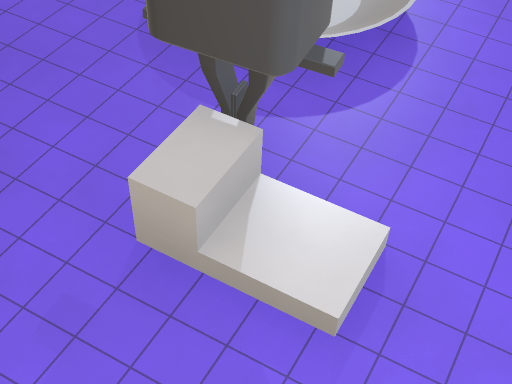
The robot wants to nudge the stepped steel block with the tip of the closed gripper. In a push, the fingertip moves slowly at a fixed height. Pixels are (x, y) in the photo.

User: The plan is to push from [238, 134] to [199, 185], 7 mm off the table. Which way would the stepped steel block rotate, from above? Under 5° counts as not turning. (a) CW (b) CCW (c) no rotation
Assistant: b
